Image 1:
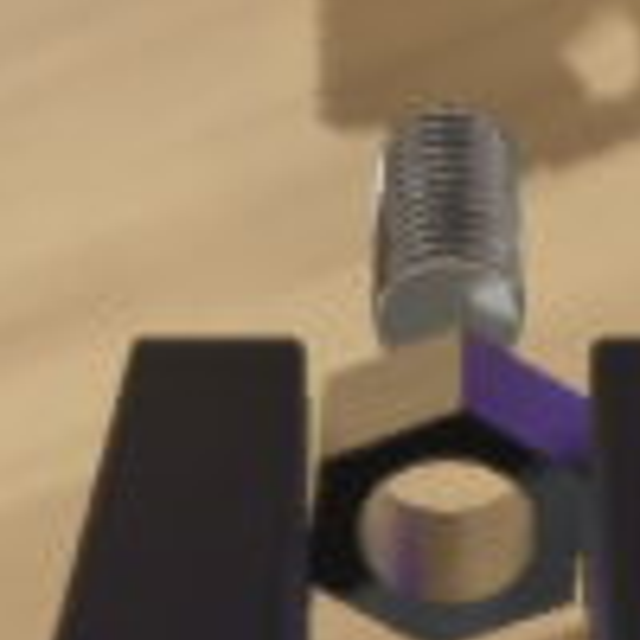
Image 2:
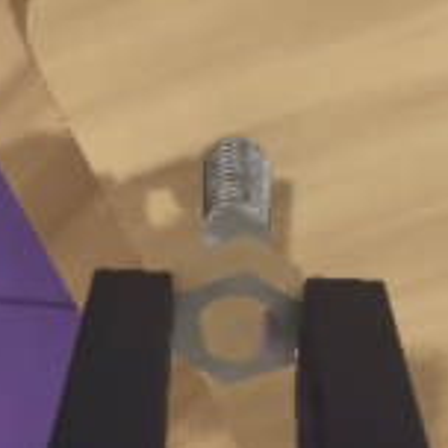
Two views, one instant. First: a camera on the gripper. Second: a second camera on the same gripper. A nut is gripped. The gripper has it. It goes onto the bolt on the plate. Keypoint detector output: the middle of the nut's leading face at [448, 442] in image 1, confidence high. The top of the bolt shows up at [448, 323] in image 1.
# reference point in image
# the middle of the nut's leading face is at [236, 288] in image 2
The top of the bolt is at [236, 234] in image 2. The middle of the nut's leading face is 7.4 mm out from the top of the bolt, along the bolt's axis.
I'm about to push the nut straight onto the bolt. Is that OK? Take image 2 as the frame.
Yes. It's lined up and straight, so guide it straight on.
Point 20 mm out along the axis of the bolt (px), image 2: [236, 395]
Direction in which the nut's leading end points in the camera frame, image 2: [0.00, -0.46, 0.89]
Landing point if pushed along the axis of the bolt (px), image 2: [236, 234]
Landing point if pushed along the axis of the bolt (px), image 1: [448, 323]
